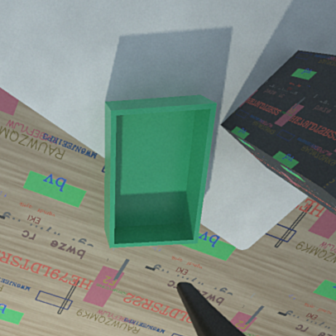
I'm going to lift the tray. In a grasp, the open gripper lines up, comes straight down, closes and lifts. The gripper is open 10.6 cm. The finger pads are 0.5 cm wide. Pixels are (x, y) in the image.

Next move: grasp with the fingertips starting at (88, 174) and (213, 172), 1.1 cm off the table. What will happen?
It's held firmly, and lifts cleanly.
